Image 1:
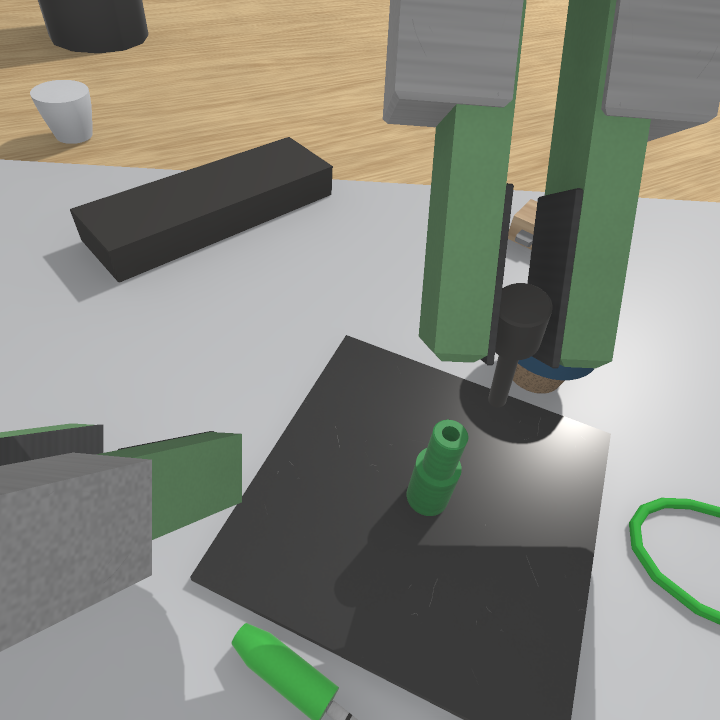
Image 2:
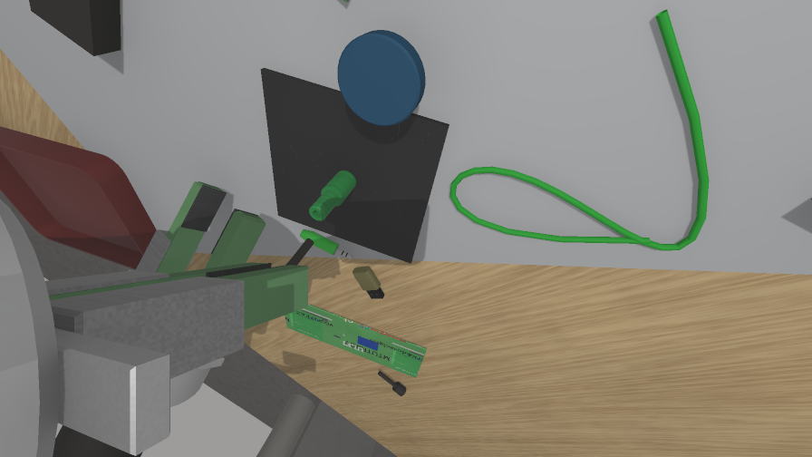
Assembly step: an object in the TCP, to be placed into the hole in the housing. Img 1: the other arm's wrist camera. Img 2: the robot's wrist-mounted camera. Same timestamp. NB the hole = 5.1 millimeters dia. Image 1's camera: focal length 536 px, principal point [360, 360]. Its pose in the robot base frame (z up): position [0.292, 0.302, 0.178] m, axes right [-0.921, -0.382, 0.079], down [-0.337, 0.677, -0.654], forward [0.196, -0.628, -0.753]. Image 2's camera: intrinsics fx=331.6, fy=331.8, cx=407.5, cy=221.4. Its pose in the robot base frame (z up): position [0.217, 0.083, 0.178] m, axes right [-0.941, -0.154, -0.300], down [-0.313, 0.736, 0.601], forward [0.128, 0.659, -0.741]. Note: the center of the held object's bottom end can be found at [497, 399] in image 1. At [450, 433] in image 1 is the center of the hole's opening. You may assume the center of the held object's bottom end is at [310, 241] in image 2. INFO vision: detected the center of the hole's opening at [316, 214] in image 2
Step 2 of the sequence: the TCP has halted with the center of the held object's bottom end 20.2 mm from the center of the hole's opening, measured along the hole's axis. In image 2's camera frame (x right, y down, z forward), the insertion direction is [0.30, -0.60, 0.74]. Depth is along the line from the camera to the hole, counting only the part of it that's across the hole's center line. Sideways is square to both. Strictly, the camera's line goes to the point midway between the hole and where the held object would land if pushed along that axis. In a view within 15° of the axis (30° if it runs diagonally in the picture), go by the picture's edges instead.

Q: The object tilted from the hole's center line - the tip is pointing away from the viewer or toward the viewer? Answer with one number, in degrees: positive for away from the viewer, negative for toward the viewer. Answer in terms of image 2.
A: -13

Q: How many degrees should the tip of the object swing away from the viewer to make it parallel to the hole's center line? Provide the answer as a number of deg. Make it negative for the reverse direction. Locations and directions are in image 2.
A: +13

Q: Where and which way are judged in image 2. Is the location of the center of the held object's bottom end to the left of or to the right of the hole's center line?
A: Right

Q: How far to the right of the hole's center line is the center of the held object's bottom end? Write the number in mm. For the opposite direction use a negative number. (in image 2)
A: +6.6

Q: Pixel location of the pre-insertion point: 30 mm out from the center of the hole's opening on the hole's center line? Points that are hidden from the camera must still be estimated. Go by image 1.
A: [476, 365]

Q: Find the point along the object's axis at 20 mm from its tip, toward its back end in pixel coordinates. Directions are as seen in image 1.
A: [508, 356]

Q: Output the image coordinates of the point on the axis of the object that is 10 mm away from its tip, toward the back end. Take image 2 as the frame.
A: [298, 255]

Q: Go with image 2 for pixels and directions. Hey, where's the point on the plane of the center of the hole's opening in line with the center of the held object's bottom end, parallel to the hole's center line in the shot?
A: [329, 217]

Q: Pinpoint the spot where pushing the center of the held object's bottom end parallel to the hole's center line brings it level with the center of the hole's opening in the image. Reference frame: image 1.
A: [477, 442]

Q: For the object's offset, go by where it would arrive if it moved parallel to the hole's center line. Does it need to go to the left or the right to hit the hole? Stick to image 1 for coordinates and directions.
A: left

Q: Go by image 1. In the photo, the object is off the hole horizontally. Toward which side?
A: The right side
